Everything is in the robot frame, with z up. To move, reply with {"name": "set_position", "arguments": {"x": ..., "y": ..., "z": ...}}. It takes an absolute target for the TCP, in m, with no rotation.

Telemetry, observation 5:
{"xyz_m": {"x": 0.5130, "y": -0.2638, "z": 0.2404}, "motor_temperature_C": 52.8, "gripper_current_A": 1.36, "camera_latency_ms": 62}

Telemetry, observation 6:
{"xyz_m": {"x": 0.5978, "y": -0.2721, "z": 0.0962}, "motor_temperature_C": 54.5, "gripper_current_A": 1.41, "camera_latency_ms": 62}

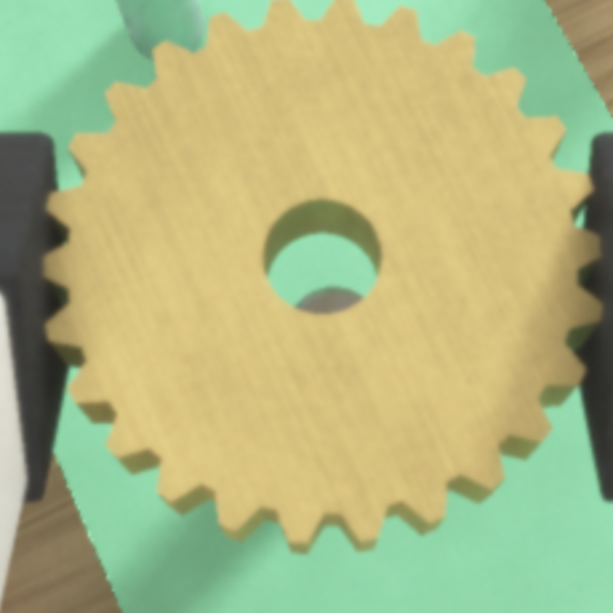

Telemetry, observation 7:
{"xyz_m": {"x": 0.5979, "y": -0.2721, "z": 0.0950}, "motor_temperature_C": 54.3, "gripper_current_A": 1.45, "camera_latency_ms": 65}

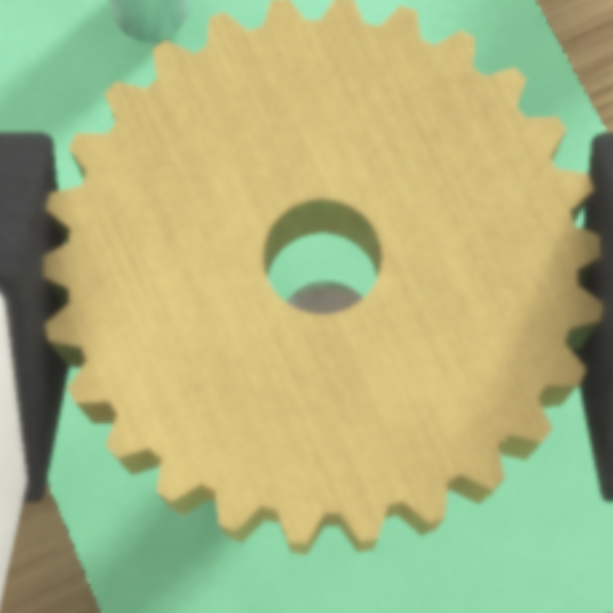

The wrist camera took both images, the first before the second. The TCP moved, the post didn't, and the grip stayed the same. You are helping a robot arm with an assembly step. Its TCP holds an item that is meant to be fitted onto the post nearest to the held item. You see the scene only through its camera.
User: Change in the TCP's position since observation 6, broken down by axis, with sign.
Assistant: {"x": 0.0001, "y": 0.0000, "z": -0.0012}
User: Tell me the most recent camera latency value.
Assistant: 65 ms
